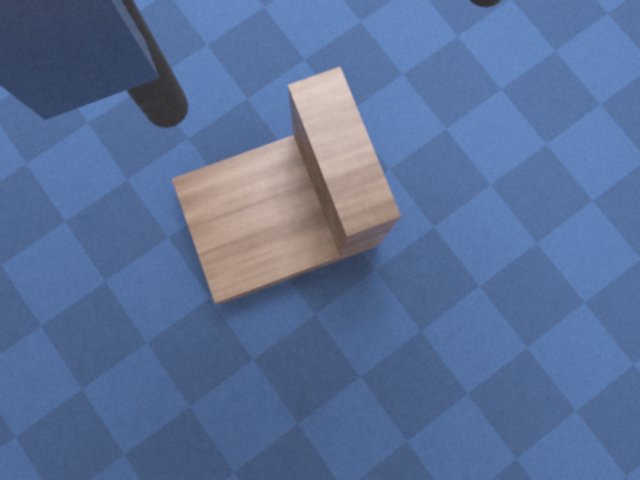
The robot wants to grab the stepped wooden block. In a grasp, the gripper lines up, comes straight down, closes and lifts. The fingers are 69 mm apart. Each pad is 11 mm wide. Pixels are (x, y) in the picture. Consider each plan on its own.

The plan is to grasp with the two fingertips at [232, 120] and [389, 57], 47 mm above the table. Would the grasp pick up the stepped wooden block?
No.

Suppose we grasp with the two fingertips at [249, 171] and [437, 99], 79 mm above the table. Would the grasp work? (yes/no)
no

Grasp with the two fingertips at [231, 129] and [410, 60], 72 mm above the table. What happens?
The fingers miss it, and close on air.

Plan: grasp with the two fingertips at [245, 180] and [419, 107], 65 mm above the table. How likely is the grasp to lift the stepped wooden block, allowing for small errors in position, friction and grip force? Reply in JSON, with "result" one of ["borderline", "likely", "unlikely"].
{"result": "borderline"}
